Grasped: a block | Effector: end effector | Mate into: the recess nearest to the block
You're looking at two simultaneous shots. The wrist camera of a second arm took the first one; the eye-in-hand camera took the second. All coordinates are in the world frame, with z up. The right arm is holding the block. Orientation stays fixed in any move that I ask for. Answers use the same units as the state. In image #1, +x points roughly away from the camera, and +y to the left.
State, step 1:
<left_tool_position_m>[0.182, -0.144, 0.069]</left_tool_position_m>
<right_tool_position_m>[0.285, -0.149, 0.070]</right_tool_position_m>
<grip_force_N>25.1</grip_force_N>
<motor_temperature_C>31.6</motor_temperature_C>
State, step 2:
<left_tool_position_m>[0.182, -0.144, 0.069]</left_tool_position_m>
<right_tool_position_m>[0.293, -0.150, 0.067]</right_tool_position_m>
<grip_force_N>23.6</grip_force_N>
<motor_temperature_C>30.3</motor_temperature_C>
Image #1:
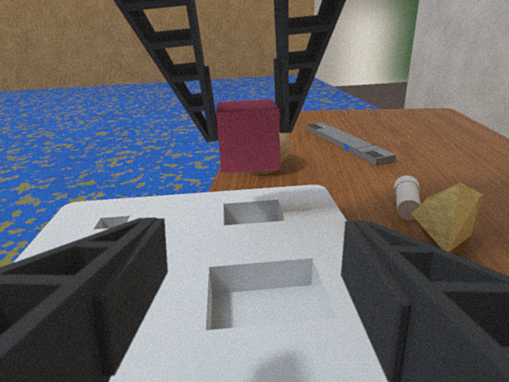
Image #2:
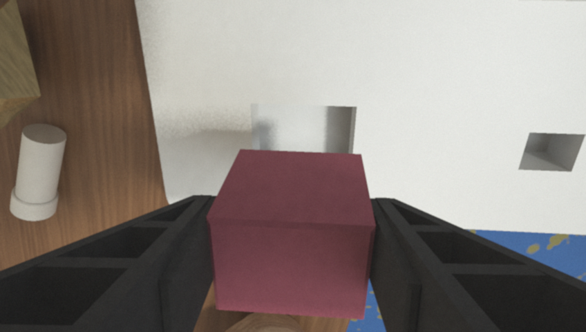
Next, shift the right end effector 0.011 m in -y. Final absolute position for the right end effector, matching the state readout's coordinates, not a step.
[0.293, -0.161, 0.067]
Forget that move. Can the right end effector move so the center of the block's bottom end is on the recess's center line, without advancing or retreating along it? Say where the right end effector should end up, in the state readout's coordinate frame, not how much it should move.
[0.292, -0.151, 0.067]
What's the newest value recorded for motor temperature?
30.3 C
